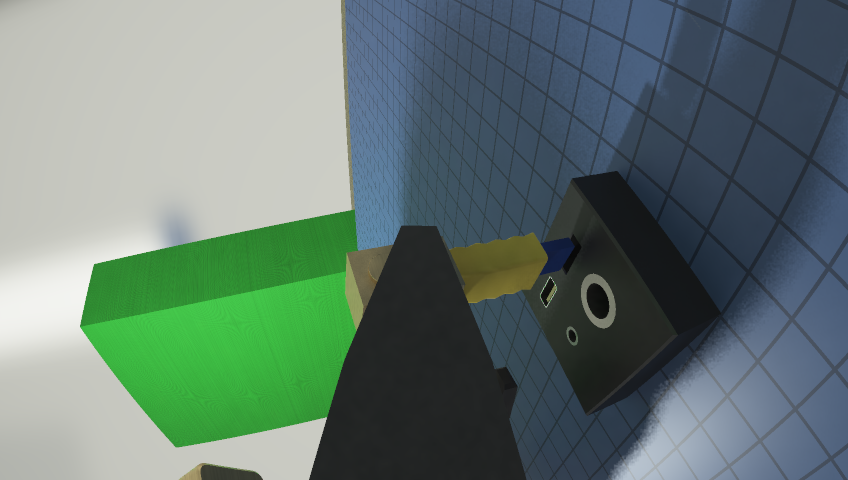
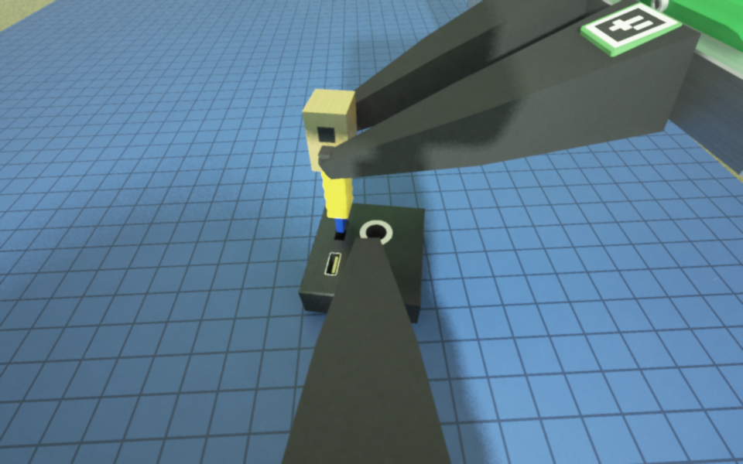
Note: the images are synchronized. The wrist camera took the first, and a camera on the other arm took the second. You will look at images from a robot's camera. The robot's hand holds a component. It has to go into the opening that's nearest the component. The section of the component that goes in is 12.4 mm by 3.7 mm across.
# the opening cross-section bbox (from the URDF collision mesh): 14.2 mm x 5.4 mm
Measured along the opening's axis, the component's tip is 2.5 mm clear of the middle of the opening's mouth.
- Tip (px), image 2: (342, 224)
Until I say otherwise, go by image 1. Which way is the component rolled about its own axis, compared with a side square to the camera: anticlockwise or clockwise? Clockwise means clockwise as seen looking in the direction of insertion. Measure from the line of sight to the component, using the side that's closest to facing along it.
Anticlockwise
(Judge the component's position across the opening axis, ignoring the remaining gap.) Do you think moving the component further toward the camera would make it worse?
Yes
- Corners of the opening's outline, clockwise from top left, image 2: (339, 219), (348, 219), (344, 240), (334, 239)
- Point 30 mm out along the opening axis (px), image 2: (335, 188)
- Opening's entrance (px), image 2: (341, 229)
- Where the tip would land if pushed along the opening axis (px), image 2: (343, 227)
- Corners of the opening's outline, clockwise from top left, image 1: (572, 233), (580, 247), (565, 273), (558, 261)
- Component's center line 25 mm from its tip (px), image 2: (338, 187)
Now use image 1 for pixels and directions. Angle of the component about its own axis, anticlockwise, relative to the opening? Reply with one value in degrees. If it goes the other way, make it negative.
0
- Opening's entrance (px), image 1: (569, 254)
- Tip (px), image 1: (564, 254)
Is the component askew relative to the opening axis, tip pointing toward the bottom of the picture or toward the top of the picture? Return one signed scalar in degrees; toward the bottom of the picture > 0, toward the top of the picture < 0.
1
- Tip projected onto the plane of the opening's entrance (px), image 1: (571, 252)
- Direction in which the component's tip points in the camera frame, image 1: [0.93, -0.16, 0.33]
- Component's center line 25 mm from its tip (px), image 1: (497, 269)
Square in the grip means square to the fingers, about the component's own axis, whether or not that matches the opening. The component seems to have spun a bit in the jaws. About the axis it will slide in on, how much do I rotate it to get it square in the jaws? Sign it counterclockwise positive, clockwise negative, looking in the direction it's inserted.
15°
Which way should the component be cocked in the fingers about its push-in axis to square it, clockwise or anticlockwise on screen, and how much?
anticlockwise, 15°
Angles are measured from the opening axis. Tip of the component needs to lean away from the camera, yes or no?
No
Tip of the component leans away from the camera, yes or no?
Yes
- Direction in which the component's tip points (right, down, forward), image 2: [0.01, 0.68, 0.73]
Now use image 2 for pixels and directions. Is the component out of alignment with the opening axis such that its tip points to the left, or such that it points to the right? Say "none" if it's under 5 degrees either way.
none
